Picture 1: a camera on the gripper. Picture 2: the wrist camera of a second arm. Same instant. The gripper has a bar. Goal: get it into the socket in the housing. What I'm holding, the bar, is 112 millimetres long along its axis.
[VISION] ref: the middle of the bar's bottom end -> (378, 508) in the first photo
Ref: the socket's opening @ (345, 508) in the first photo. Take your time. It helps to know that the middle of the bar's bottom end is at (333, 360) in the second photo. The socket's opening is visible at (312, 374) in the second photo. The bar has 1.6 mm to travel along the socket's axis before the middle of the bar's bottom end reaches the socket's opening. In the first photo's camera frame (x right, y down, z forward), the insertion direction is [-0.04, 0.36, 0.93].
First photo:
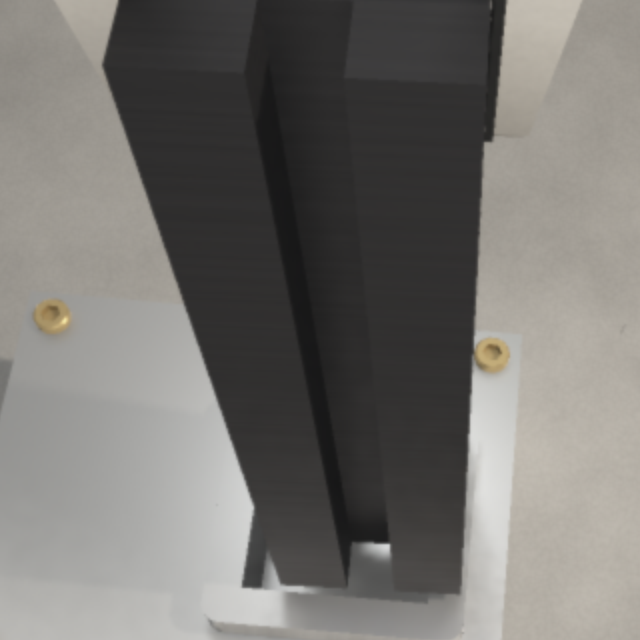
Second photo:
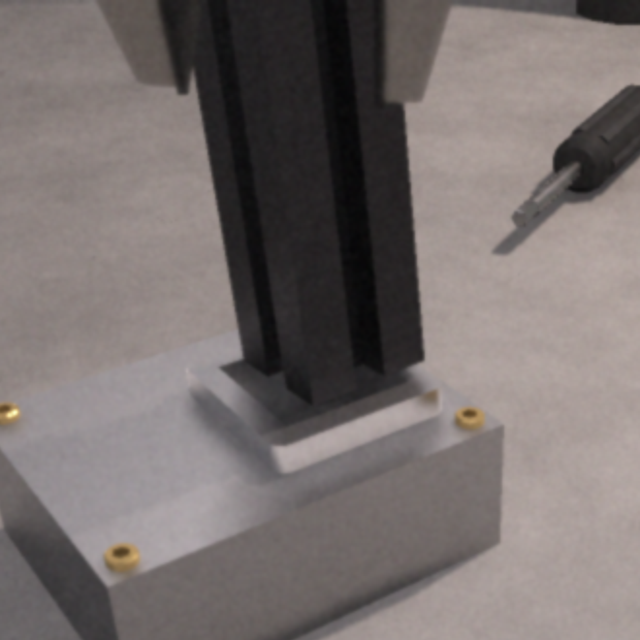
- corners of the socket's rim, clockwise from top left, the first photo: (267, 418), (443, 433), (428, 603), (241, 587)
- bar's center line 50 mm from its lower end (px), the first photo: (360, 348)
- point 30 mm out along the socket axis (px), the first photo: (334, 436)
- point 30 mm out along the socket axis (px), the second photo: (303, 251)
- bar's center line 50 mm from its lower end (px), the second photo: (305, 143)
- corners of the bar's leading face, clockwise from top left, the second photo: (243, 360), (350, 320), (425, 360), (313, 406)
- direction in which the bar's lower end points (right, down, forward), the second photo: [0.07, 0.84, 0.55]
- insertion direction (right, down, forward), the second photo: [0.01, 0.81, 0.58]
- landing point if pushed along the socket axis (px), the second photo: (333, 366)
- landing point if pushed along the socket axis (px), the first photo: (378, 511)

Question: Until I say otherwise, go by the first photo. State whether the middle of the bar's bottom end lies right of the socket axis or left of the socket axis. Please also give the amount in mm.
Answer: right, 5.5 mm

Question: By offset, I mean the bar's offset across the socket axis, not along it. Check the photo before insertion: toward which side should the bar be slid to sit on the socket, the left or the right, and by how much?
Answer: The left, 5.5 mm

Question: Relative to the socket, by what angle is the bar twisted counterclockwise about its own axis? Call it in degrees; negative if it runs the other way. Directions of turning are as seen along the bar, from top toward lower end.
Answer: 1.6

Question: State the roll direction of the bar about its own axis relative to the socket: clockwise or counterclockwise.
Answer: counterclockwise

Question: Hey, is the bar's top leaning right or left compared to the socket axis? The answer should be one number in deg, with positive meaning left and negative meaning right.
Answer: 0.5

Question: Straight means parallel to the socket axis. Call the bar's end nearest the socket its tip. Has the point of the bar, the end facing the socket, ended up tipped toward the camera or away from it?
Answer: Toward the camera

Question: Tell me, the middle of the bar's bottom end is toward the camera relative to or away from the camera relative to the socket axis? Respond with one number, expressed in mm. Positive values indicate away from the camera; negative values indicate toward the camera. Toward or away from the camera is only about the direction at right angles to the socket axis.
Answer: -1.3
